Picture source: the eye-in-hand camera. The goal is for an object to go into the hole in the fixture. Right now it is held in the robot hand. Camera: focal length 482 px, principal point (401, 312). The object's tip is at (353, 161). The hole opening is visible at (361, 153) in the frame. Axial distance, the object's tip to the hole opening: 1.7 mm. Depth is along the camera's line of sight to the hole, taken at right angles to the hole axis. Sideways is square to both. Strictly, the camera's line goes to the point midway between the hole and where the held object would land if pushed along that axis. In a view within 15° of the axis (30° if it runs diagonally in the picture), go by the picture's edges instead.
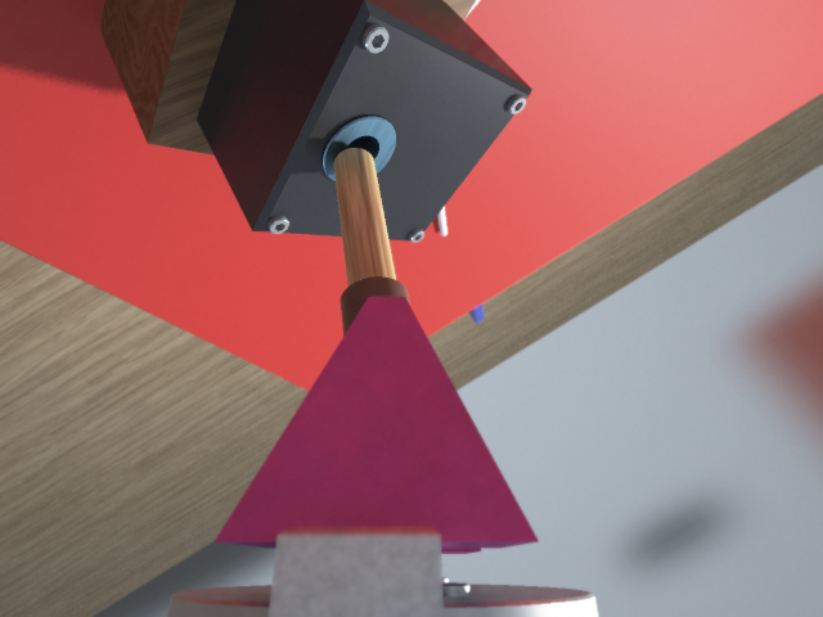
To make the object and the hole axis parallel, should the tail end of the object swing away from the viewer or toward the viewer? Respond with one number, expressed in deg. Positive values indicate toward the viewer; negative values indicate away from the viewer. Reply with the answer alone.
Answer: -13

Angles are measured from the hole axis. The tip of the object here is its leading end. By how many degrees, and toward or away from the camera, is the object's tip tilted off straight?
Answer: 13 degrees, away from the camera.

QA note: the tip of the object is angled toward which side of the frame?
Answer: Right

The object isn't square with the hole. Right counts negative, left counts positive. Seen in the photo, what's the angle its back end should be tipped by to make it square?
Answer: -16°

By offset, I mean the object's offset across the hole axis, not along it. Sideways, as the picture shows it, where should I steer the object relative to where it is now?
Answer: Further right

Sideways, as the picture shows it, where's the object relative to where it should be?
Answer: Too far left

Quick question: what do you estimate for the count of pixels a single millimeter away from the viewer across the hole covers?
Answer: 2.5

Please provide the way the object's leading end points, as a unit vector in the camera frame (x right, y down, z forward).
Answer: [-0.15, -0.82, 0.55]

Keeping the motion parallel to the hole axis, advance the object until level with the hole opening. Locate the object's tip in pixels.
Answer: (351, 158)
